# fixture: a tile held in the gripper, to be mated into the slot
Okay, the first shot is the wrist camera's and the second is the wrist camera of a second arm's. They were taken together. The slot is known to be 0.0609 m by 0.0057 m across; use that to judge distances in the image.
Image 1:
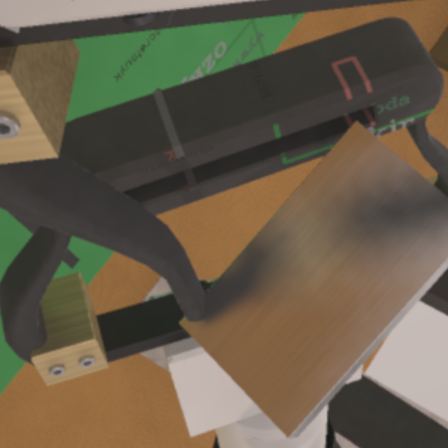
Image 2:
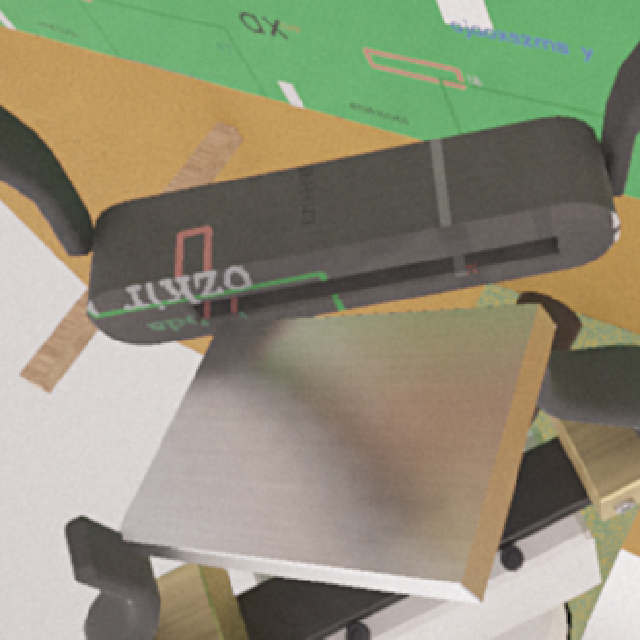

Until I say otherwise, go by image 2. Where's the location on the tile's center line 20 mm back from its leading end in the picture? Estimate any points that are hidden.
(322, 446)
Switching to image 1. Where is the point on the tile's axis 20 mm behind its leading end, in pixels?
(331, 281)
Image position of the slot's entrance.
(250, 158)
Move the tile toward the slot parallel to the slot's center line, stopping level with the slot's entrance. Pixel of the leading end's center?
(254, 184)
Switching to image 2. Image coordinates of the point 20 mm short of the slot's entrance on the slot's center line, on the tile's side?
(383, 396)
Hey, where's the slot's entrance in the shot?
(374, 281)
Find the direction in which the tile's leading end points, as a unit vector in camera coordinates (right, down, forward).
[0.30, -0.76, 0.58]
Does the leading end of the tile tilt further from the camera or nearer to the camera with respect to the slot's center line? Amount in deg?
2° further
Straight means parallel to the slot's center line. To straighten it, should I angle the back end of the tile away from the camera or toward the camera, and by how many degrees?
Away from the camera, 2 degrees
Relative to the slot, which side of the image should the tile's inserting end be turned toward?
Left
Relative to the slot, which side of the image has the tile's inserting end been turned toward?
Right
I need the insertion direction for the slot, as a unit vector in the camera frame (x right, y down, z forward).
[-0.10, -0.81, 0.58]
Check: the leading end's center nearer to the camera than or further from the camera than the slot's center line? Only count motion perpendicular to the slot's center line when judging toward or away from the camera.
Nearer
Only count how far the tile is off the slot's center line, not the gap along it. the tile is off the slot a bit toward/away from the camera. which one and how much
toward, 9.3 mm
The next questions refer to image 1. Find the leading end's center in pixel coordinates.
(271, 224)
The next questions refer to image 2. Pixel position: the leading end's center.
(370, 323)
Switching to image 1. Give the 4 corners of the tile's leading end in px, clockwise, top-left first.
(355, 120), (362, 127), (189, 324), (178, 322)
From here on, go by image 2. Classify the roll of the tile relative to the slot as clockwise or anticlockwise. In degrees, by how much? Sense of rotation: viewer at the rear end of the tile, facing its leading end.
21° anticlockwise
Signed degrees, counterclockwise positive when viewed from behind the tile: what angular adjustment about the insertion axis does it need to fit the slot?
-21
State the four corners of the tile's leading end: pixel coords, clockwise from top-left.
(219, 322), (539, 302), (556, 324), (238, 339)
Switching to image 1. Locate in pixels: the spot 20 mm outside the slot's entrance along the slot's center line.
(278, 226)
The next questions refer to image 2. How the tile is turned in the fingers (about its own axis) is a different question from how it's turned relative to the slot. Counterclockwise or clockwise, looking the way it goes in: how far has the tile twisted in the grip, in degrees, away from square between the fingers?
counterclockwise, 17 degrees
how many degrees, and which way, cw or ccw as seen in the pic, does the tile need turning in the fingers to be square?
17° cw
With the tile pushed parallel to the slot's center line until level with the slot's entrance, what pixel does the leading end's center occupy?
(365, 252)
